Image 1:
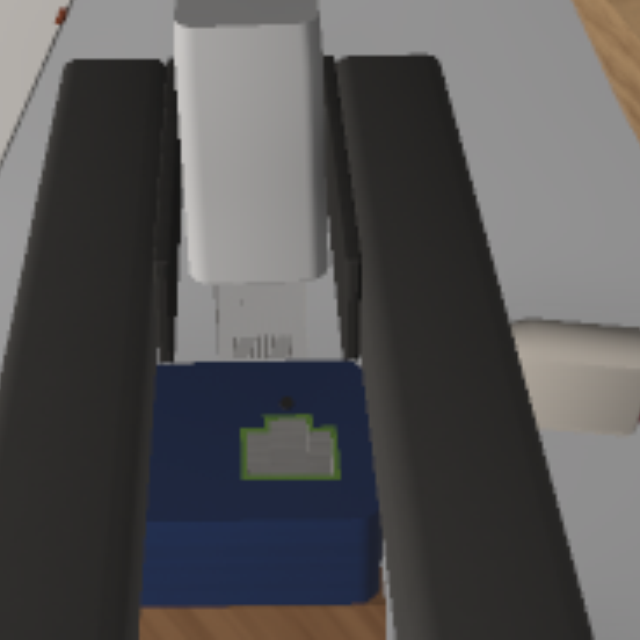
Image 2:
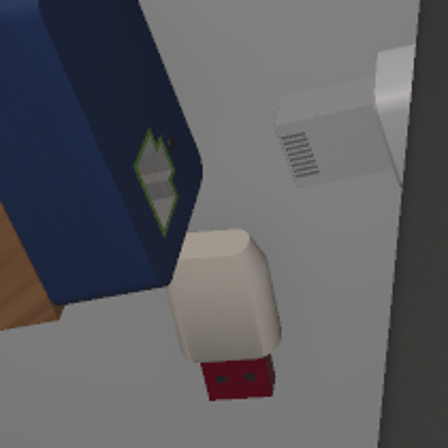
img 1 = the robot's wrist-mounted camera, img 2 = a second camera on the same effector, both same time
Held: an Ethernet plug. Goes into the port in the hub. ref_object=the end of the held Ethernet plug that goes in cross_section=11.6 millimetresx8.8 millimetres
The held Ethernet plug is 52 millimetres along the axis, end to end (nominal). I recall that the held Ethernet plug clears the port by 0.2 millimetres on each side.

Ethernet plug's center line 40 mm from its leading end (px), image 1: (250, 83)
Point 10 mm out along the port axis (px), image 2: (221, 170)
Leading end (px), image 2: (288, 143)
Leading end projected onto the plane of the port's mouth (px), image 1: (265, 459)
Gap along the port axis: 21.4 mm
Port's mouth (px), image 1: (289, 453)

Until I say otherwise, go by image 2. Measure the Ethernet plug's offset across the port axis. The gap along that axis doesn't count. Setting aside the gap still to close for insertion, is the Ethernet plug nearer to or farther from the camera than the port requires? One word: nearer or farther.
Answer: nearer

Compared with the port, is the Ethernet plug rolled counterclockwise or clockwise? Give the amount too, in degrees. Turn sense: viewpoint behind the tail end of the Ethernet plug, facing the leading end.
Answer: 0.0°
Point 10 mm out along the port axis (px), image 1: (288, 399)
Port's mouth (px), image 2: (156, 182)
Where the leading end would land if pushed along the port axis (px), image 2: (147, 169)
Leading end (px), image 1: (262, 341)

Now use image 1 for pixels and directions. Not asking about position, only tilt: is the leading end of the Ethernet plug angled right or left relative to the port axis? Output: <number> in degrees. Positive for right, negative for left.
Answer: 0.9
